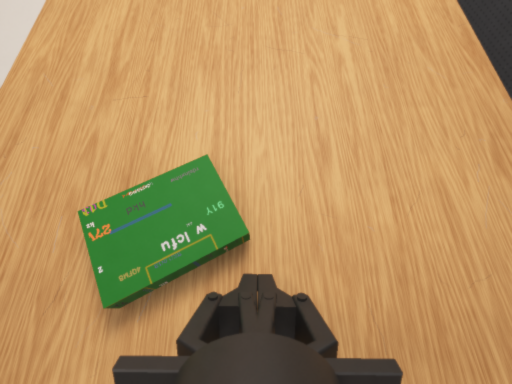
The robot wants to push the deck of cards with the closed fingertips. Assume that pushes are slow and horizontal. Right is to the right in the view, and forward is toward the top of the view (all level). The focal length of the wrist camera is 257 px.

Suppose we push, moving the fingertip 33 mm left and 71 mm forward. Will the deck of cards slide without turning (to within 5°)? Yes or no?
No
